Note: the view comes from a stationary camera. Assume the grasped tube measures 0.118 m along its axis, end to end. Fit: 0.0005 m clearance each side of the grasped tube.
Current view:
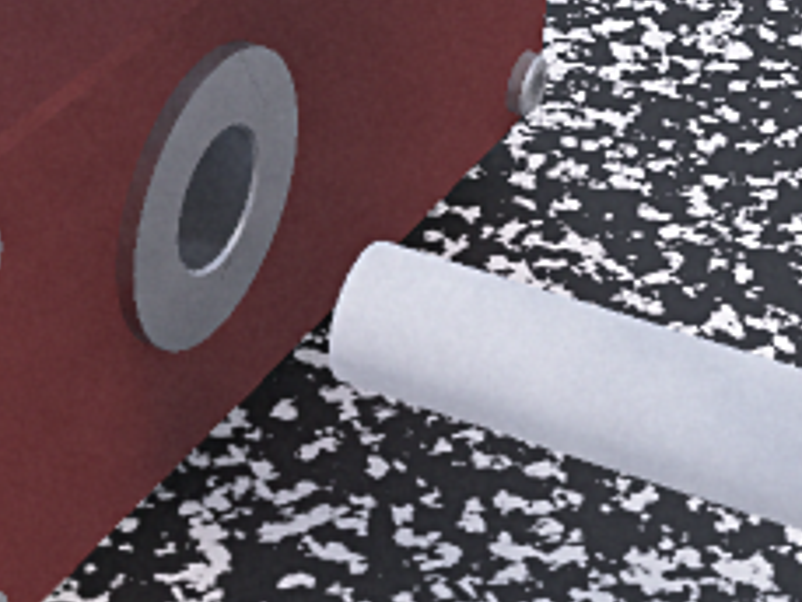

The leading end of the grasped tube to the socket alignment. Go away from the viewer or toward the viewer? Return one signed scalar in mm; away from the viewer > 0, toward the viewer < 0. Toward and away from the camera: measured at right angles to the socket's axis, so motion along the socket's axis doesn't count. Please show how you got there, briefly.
Leading end at (362, 311), socket at (219, 199)
Gap along the axis ≈ 16.3 mm
Pushed straight in, it lands at (161, 241)
Its miss has a component of 41.3 px toward the viewer
Scale that way ≈ 5.9 px/mm
Offset = 41.3 / 5.9 = 7.0 mm
Final answer: 7.0
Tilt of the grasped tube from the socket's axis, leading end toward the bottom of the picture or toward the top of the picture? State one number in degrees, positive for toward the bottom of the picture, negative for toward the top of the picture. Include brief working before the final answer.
Leading end at (362, 311)
20 mm back along its center line: (628, 394)
If it were straight, that would be at (625, 401)
The difference has a component of 7.0 px toward the top of the picture
At about 14.92 px/mm, that's 7.0 / 14.92 = 0.5 mm
Its back end leans asin(0.5 / 20) = 1° that way, so its leading end points toward the bottom of the picture
Final answer: 1
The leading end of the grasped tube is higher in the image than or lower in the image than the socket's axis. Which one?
lower
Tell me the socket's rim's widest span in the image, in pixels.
151 px
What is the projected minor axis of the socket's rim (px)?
63 px
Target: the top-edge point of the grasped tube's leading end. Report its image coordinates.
(384, 241)
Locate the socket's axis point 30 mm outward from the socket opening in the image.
(588, 323)
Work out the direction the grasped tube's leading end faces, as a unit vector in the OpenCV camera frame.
[-0.91, -0.27, 0.32]
